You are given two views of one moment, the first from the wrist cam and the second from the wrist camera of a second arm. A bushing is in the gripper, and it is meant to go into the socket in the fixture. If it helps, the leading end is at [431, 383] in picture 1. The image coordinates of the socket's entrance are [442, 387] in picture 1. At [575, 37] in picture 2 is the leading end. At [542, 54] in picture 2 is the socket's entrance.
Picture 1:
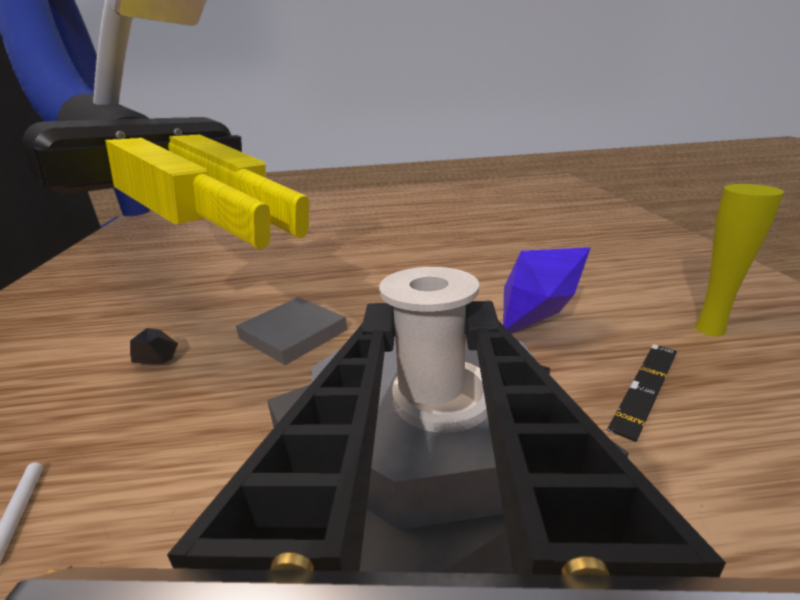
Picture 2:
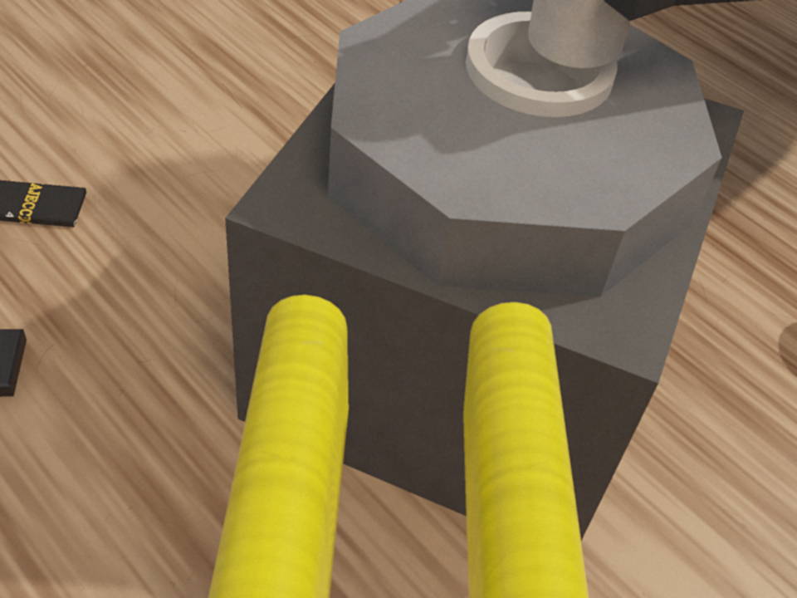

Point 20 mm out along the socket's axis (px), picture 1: [442, 335]
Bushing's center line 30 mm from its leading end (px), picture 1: [429, 296]
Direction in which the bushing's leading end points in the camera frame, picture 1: [0.05, 0.91, 0.41]
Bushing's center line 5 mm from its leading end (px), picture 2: [580, 18]
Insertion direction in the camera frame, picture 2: [-0.09, 0.65, 0.75]
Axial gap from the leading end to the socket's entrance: 5 mm
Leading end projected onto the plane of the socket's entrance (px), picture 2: [570, 57]
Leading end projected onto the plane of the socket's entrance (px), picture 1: [431, 397]
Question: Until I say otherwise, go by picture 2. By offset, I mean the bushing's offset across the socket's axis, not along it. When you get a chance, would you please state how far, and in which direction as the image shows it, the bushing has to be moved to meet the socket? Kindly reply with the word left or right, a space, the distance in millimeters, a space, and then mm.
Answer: left 6 mm
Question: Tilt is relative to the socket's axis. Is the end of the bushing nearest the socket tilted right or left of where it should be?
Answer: right
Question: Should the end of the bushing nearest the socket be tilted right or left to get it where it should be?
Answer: left
